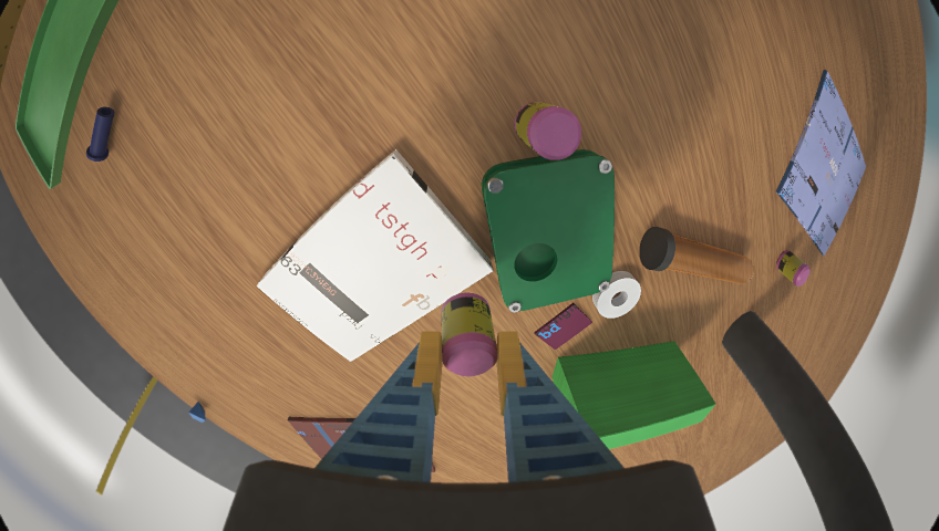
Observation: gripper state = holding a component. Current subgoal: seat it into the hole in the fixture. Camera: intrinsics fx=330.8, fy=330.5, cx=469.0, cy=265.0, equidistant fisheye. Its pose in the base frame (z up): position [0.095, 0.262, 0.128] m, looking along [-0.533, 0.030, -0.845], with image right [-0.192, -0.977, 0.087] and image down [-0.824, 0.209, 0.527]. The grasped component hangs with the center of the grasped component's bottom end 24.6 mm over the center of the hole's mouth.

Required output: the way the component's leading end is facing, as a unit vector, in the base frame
[0.06, -0.02, -1.00]
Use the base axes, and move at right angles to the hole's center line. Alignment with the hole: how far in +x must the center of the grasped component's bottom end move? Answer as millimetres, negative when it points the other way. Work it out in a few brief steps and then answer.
Move right ≈ 37.5 mm, along [0.10, -1.00, 0.00]
Move away from the camera ≈ 5.1 mm, along [-1.00, -0.10, 0.00]
x: 37.5 × 0.1 + 5.1 × -1.0 = -1.3 mm
So: -1.3
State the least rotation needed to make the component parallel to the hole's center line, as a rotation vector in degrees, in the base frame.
[1, 3, 0]
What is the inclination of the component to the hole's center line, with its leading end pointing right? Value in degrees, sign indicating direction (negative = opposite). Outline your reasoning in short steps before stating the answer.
Leading end at (465, 308)
30 mm back along its center line: (470, 362)
If it were straight, that would be at (471, 359)
The difference has a component of 2.4 px left
At about 2.69 px/mm, that's 2.4 / 2.69 = 0.9 mm
Its tail end leans asin(0.9 / 30) = 2° that way, so its leading end points right
So: 2
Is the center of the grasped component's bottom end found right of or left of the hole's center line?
left
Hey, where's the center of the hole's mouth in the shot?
(536, 263)
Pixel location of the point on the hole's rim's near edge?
(531, 244)
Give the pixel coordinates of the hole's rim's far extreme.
(539, 280)
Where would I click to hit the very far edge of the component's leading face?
(470, 320)
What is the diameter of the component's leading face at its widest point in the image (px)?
39 px
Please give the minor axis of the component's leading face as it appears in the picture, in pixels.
28 px
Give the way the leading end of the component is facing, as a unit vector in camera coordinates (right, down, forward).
[-0.07, -0.58, 0.81]
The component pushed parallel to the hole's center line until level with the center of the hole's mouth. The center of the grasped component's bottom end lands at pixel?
(461, 276)
